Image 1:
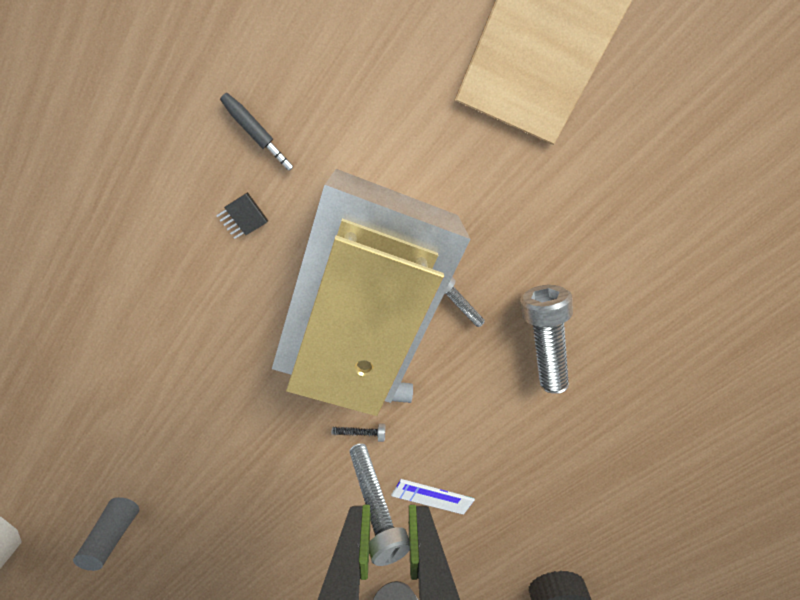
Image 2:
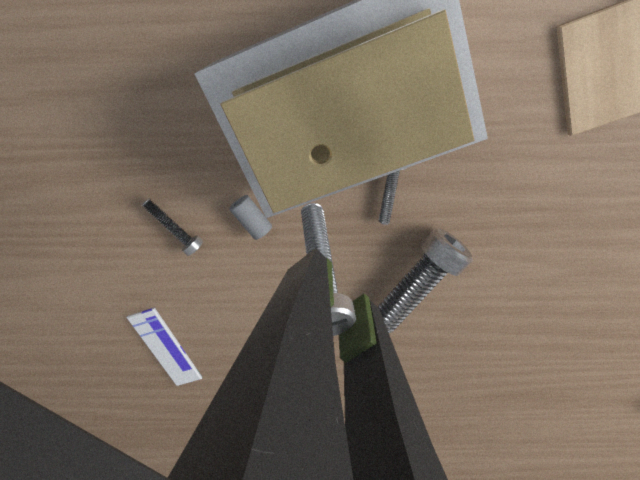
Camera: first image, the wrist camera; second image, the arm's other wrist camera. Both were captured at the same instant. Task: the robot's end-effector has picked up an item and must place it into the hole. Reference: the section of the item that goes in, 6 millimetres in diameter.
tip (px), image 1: [357, 448]
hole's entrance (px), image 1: [364, 367]
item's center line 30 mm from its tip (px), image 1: [387, 539]
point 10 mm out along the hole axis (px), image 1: [362, 383]
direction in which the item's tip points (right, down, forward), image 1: [-0.34, -0.57, 0.75]
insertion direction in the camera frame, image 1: [0.00, -0.48, 0.88]
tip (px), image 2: [311, 210]
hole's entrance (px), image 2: [320, 155]
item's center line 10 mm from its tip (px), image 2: [316, 239]
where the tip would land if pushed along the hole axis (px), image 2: [313, 161]
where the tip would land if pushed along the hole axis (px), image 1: [364, 374]
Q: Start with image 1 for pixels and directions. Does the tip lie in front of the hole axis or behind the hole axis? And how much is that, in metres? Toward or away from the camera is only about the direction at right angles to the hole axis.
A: behind, 0.0032 m
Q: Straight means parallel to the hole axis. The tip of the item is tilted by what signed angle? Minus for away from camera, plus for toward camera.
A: +6.1°
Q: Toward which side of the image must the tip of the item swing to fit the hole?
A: Right
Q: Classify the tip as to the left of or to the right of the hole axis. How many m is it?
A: right, 0.0005 m
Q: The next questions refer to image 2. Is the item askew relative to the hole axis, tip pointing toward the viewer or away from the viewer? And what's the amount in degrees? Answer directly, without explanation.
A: toward, 20.0°
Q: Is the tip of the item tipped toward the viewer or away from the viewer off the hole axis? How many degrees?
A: toward, 20.0°
